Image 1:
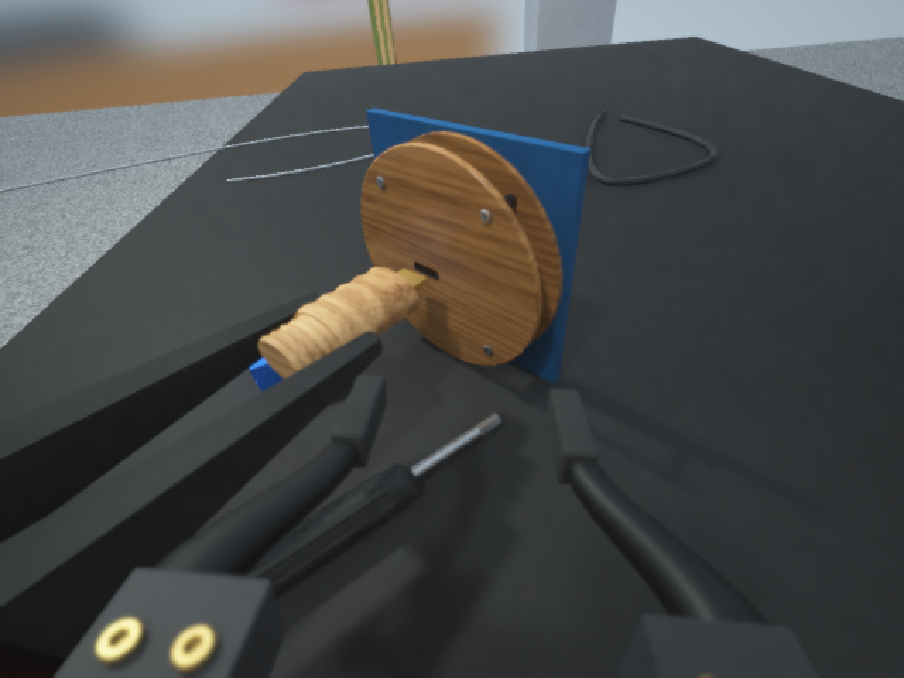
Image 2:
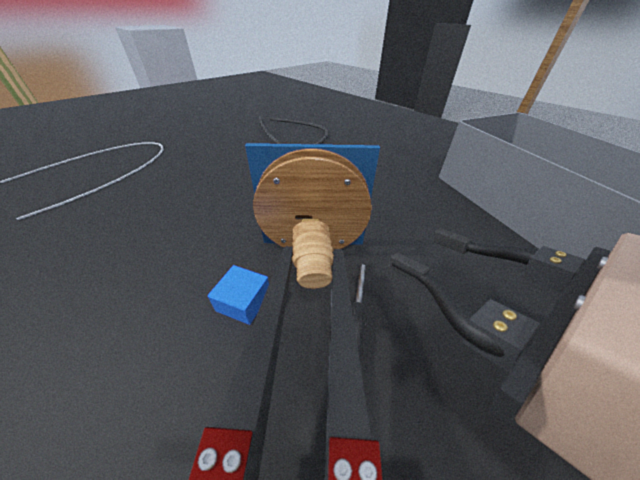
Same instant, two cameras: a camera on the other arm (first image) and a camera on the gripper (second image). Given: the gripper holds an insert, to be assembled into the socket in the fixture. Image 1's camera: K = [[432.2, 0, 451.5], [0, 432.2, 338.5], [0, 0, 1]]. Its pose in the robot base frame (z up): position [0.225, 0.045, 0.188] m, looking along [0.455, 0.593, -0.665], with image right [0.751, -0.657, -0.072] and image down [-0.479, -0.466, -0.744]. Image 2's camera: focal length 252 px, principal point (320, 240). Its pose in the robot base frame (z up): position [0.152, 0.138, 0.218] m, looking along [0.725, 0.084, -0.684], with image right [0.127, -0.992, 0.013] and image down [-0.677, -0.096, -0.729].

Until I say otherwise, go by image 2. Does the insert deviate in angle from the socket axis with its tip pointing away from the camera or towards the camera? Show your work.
Tip at (310, 220)
50 mm back along its center line: (313, 266)
If it were straight, that would be at (307, 271)
The difference has a component of 4.6 px towards the camera
At about 1.06 px/mm, that's 4.6 / 1.06 = 4.3 mm
Its back end leans asin(4.3 / 50) = 5° that way, so its tip points away from the camera
Answer: Away
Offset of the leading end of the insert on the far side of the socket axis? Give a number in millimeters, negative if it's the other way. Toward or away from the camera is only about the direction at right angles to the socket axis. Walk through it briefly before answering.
Image 2: tip at (310, 220), socket at (303, 217)
Image 1: tip at (415, 275), socket at (426, 270)
Let g be the gap along the axis, d the offset away from image 2's camera, and s the offset to the right in image 2
s ≈ 5.3 mm
In image 2 it looks 1.8 mm out along the axis: 0.62 g + 0.79 d - 0.02 s = 1.8
In image 1 it looks -0.6 mm across the axis (down is positive): 0.71 d + 0.7 s = -0.6
Solving: g = 10.8 mm, d = -6.1 mm
Answer: -6.1
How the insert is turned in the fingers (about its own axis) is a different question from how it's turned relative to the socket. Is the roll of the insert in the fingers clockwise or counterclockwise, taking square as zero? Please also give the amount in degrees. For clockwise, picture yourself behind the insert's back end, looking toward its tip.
1° counterclockwise
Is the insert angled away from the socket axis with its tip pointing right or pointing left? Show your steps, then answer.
Tip at (310, 220)
50 mm back along its center line: (313, 266)
If it were straight, that would be at (307, 271)
The difference has a component of 5.9 px right
At about 1.63 px/mm, that's 5.9 / 1.63 = 3.6 mm
Its back end leans asin(3.6 / 50) = 4° that way, so its tip points left
Answer: Left
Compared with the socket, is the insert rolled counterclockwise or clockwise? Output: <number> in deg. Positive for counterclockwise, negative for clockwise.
0
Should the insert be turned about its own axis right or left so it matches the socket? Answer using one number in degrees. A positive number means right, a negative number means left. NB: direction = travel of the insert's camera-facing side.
0
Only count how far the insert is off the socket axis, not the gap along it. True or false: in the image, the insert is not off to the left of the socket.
True
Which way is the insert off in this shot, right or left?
It's off to the right.
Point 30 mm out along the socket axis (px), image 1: (370, 306)
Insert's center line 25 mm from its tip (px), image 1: (367, 305)
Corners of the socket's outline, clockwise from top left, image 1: (413, 260), (438, 271), (439, 281), (414, 269)
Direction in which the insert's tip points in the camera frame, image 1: [0.61, -0.50, 0.61]
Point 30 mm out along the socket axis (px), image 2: (301, 243)
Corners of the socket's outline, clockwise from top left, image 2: (294, 215), (312, 215), (312, 219), (295, 219)
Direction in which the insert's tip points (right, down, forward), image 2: [-0.07, -0.62, 0.78]
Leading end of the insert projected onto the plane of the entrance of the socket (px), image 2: (310, 211)
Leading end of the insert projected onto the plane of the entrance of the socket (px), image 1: (435, 263)
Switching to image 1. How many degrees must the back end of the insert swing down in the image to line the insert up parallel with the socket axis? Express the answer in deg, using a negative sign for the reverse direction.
1
